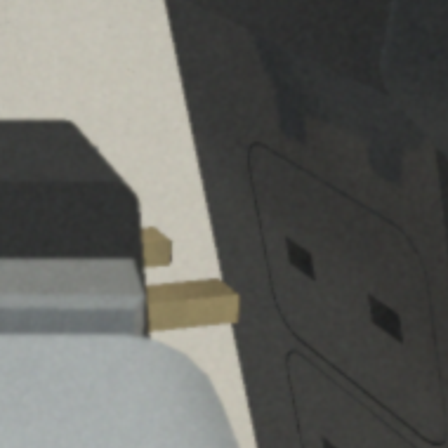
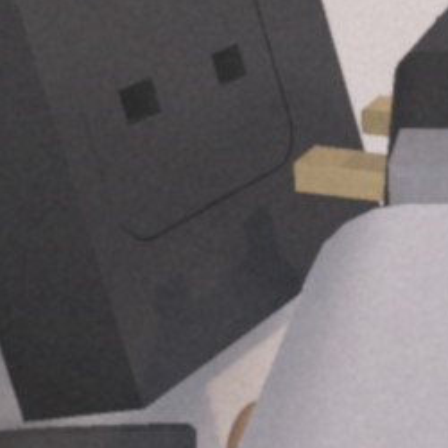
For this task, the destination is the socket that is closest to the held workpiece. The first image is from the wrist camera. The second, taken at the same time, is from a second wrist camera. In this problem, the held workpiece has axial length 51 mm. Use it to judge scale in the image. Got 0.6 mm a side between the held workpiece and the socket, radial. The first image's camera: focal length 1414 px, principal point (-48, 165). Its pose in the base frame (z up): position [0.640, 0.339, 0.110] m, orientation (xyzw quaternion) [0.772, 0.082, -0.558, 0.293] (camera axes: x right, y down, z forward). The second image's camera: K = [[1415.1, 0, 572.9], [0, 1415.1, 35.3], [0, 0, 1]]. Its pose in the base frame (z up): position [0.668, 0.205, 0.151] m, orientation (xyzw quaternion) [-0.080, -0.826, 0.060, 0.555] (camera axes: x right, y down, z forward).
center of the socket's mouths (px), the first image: (340, 287)
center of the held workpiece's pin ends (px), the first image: (196, 271)
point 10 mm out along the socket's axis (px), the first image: (282, 313)
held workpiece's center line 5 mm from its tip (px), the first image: (163, 274)
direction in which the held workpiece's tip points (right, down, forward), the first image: [0.97, -0.07, 0.25]
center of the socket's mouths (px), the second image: (186, 82)
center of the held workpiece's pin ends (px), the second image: (337, 139)
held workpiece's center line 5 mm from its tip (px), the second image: (369, 143)
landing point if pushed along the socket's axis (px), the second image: (211, 163)
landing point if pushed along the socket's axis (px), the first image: (328, 214)

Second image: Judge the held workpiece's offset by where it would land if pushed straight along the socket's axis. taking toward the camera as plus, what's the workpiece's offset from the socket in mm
-2.0 mm

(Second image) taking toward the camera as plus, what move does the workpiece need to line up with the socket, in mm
+2.0 mm

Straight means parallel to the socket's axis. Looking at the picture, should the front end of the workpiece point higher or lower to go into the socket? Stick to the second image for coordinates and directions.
lower

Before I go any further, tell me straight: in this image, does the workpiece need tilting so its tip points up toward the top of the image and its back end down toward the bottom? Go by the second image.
No

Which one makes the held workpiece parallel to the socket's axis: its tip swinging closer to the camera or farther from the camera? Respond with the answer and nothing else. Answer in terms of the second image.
farther

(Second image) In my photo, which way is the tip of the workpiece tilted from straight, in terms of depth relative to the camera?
Toward the camera

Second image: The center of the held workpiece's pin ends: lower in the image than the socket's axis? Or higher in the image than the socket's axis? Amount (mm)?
12.4 mm lower

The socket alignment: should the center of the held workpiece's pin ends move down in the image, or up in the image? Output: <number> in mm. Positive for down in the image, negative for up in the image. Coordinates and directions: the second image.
-12.4

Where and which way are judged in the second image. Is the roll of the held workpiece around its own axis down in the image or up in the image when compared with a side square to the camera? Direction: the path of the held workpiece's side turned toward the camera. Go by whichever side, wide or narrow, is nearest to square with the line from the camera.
down

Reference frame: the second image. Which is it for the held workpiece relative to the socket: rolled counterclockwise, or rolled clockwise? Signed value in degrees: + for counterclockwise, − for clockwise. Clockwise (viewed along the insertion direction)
4

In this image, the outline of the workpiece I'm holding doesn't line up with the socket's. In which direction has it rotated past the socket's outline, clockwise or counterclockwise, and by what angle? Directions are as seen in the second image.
Counterclockwise, 4°.
